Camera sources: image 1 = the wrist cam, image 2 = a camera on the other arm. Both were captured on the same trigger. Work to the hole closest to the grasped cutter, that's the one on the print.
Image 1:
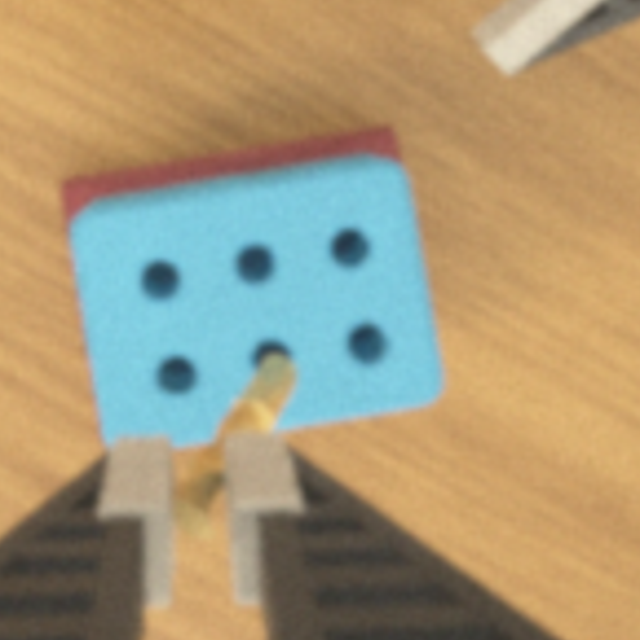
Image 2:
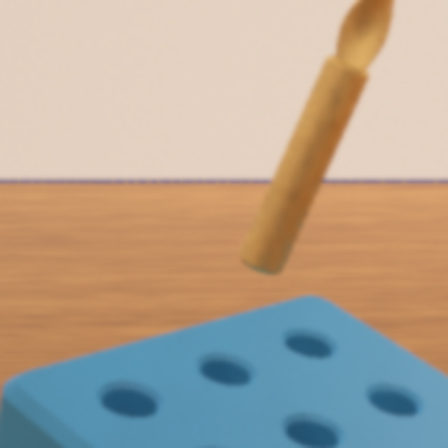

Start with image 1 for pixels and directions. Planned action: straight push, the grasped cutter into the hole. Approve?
No. Swing the grasped cutter's tail end 13° right, pivoting on its leading end. Move the grasped cutter 1.3 mm down in the image. Then slide it straight in.
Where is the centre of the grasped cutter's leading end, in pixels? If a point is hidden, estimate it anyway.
(279, 374)
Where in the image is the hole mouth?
(272, 359)
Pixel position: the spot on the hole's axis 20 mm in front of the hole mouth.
(281, 387)
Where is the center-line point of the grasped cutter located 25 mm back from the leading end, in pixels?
(254, 414)
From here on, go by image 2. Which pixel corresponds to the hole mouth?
(226, 369)
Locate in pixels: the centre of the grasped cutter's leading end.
(259, 266)
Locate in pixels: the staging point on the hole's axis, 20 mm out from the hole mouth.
(258, 239)
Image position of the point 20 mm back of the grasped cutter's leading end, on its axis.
(318, 132)
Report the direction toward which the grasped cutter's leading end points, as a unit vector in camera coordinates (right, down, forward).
[-0.41, 0.90, 0.13]
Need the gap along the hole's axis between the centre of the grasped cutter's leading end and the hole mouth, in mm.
16.7 mm
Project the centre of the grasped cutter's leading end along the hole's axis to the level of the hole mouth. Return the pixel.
(232, 373)
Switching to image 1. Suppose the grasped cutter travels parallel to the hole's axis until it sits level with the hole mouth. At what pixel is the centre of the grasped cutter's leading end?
(272, 352)
